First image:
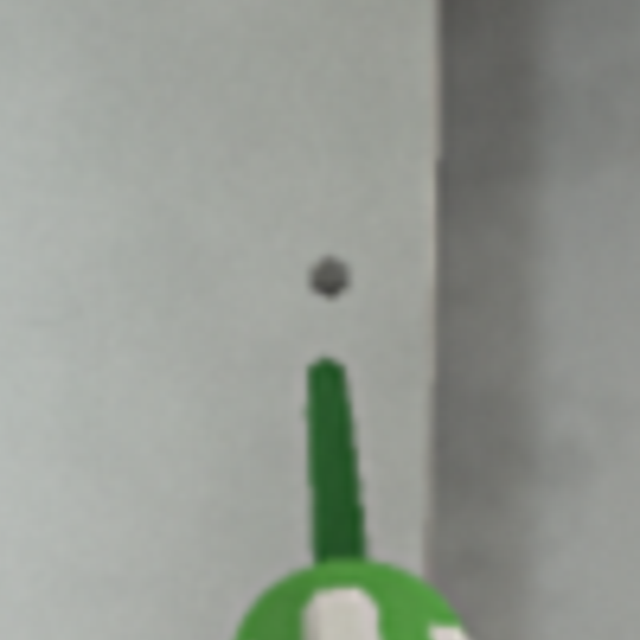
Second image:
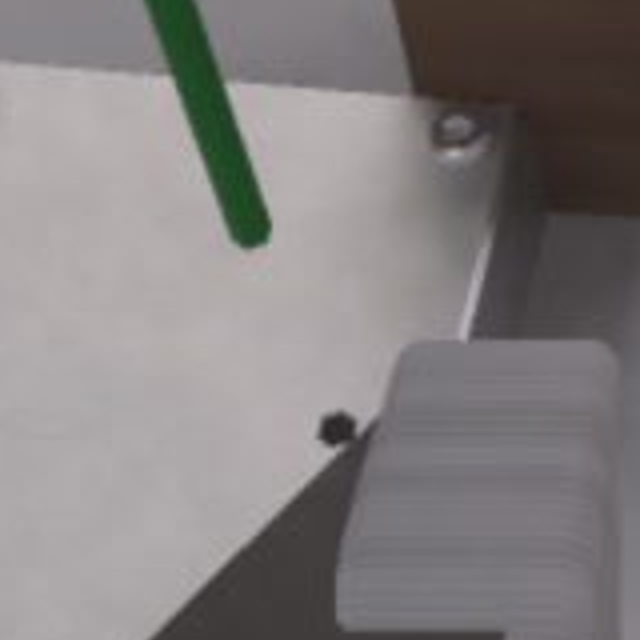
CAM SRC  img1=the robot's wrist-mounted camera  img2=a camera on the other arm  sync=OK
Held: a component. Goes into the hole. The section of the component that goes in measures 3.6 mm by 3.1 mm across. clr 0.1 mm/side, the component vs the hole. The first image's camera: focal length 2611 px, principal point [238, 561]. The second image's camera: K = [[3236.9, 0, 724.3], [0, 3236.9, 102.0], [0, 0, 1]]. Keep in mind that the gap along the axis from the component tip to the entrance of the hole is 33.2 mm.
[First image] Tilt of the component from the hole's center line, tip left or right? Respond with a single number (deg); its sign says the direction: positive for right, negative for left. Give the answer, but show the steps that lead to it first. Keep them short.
Tip at [326, 377]
50 mm back along its center line: [342, 581]
If it were straight, that would be at [339, 536]
The difference has a component of 3.6 px right
At about 16.47 px/mm, that's 3.6 / 16.47 = 0.2 mm
Its tail end leans asin(0.2 / 50) = 0° that way
Final answer: 0
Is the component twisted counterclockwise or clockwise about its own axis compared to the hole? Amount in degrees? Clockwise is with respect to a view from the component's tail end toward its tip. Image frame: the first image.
Unclear from this view: somewhere between 9 degrees clockwise and 19 degrees counterclockwise. I'd look again from closer, or from another side.
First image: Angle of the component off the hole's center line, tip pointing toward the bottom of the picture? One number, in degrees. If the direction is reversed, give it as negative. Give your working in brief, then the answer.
Tip at [326, 377]
50 mm back along its center line: [342, 581]
If it were straight, that would be at [339, 536]
The difference has a component of 45.7 px toward the bottom of the picture
At about 15.9 px/mm, that's 45.7 / 15.9 = 2.9 mm
Its tail end leans asin(2.9 / 50) = 3° that way, so its tip points toward the top of the picture
Final answer: -3
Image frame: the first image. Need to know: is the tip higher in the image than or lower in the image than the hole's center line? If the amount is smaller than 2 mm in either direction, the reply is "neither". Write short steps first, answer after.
Tip at [326, 377], hole at [329, 277]
Gap along the axis ≈ 33.2 mm
Pushed straight in, it lands at [320, 306]
Its miss has a component of 29.3 px toward the bottom of the picture
Scale that way ≈ 10.88 px/mm
Offset = 29.3 / 10.88 = 2.7 mm
Final answer: Lower
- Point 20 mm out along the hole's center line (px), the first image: [334, 314]
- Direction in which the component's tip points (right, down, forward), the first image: [0.01, -0.32, 0.95]
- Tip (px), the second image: [252, 234]
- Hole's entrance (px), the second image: [336, 428]
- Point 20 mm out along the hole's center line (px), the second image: [298, 301]
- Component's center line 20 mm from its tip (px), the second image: [202, 93]
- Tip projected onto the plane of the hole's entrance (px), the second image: [319, 452]
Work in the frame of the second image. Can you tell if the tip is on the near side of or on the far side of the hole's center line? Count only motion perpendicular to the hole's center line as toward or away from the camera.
Near side
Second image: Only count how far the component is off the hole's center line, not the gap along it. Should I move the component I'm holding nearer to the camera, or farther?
I should move it farther.
